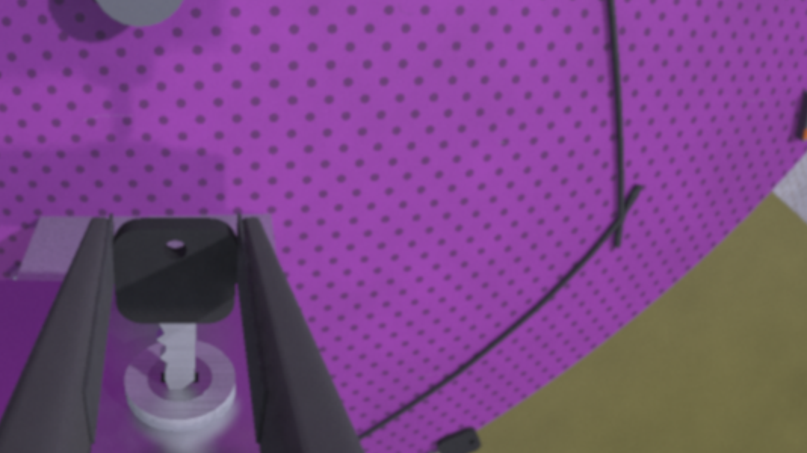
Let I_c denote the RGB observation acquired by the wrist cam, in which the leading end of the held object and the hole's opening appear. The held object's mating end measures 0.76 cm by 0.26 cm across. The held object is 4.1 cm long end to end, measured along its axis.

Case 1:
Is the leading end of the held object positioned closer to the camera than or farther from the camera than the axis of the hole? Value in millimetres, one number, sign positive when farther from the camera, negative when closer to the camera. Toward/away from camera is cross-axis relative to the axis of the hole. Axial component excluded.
-2.3
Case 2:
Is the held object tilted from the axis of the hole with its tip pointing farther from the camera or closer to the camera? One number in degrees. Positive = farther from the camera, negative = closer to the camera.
-1
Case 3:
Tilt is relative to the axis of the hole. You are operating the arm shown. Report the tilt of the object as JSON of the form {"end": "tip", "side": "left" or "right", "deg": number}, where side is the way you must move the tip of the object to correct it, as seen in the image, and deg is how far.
{"end": "tip", "side": "right", "deg": 3}
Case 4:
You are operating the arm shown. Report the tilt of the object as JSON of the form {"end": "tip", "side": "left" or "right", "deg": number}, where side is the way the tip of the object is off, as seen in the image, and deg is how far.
{"end": "tip", "side": "left", "deg": 3}
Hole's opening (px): [179, 377]
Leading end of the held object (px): [175, 385]
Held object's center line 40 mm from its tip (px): [175, 226]
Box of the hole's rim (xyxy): [160, 372, 199, 382]
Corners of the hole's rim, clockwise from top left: [161, 372], [199, 372], [198, 382], [160, 382]
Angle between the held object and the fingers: 90 deg
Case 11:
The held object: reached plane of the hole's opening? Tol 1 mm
Yes
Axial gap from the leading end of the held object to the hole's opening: 0.2 mm
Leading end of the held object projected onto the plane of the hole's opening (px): [175, 385]
